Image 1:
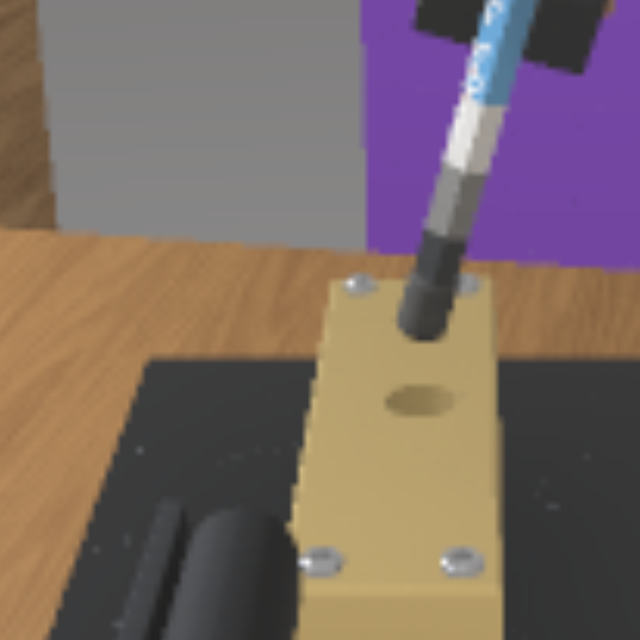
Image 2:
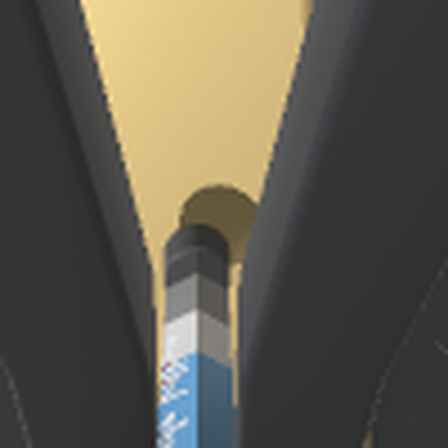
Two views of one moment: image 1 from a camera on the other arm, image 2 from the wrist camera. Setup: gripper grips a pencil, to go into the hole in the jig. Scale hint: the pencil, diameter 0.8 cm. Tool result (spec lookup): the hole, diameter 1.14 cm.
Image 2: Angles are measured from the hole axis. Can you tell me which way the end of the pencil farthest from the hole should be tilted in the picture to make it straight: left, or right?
Left
